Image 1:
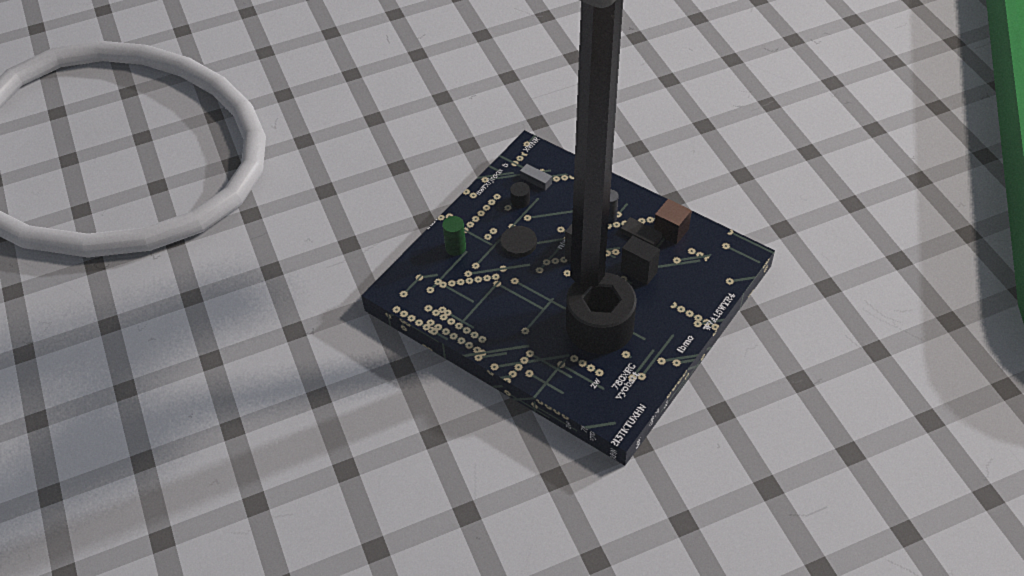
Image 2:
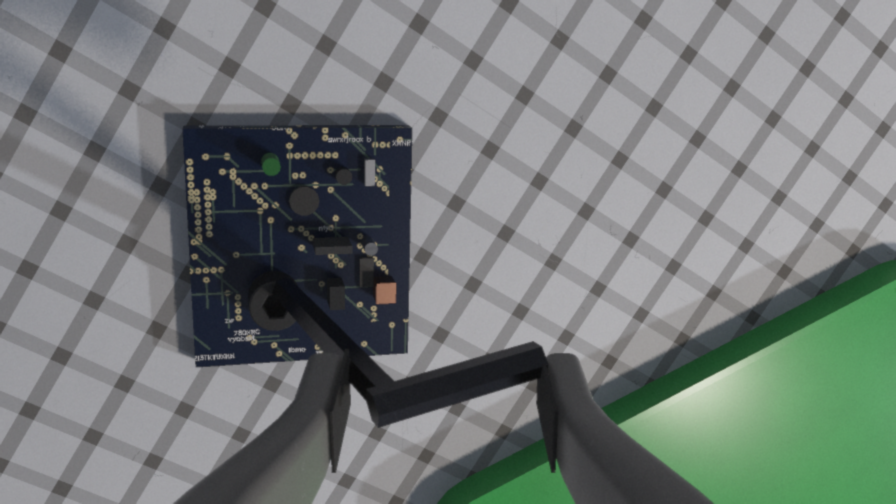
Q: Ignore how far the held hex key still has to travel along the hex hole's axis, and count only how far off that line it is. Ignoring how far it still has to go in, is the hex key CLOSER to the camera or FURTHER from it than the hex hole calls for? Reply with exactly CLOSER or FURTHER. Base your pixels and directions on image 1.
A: FURTHER
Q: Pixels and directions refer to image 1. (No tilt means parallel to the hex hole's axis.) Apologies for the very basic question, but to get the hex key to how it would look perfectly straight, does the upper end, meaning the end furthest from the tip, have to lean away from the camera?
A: No
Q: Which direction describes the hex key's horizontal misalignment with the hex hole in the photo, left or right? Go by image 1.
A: Left
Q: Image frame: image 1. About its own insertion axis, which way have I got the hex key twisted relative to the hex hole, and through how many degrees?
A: Counterclockwise, through 8 degrees.
